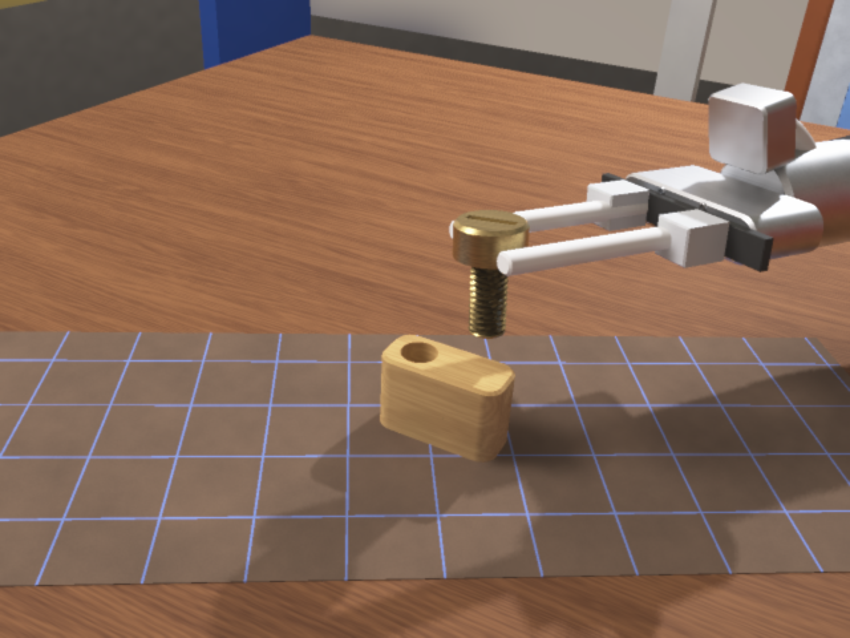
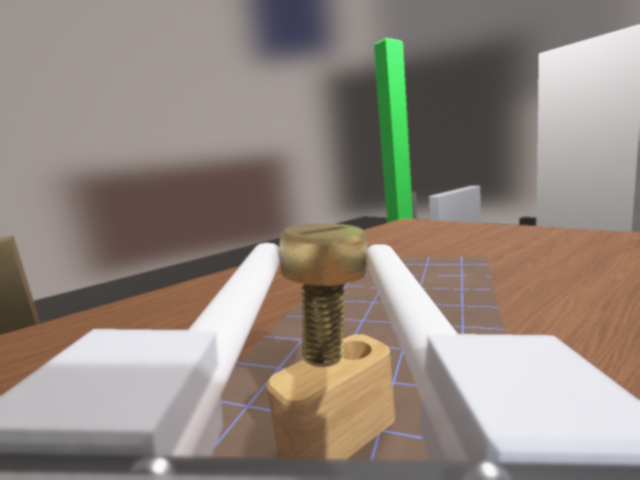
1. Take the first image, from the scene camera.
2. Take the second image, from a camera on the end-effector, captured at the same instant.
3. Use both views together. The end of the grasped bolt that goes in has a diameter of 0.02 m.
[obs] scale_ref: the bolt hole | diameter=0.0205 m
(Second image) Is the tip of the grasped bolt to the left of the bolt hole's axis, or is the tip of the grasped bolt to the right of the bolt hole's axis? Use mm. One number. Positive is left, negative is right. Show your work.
Tip at (322, 356), bolt hole at (353, 349)
Gap along the axis ≈ 16.2 mm
Pushed straight in, it lands at (326, 386)
Its miss has a component of 31.5 px left
Scale that way ≈ 1.9 px/mm
Offset = 31.5 / 1.9 = 16.6 mm
Answer: 16.6

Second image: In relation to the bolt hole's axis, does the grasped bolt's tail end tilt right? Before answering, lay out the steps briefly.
Tip at (322, 356)
50 mm back along its center line: (323, 254)
If it were straight, that would be at (309, 254)
The difference has a component of 13.9 px right
At about 2.26 px/mm, that's 13.9 / 2.26 = 6.2 mm
Its tail end leans asin(6.2 / 50) = 7° that way, so its tip points left
Answer: Yes

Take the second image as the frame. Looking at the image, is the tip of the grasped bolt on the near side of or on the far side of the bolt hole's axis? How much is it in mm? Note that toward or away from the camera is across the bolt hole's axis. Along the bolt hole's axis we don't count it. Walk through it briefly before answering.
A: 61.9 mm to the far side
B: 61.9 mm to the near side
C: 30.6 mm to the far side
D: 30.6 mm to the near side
The second image: tip at (322, 356), bolt hole at (353, 349)
The first image: tip at (486, 331), bolt hole at (419, 352)
Let g be the gap along the axis, d the offset away from the second image's camera, and s the offset to the right in the second image
s ≈ -16.5 mm
In the second image it looks -1.7 mm out along the axis: 0.87 g + 0.5 d + 0.02 s = -1.7
In the first image it looks 34.8 mm across the axis (right is positive): -0.89 d - 0.46 s = 34.8
Solving: g = 16.0 mm, d = -30.6 mm
Answer: D
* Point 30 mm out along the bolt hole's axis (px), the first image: (422, 303)
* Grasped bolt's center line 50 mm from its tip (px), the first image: (490, 241)
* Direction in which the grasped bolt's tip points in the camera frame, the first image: [-0.01, 0.91, 0.42]
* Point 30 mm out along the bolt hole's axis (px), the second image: (348, 300)
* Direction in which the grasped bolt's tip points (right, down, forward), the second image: [-0.01, 0.98, 0.22]
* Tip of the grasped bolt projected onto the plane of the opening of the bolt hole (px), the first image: (484, 356)

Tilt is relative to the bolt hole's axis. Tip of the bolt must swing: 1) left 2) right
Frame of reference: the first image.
1

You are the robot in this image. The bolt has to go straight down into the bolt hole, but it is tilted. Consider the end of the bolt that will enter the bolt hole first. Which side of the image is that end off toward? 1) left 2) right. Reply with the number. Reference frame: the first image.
2
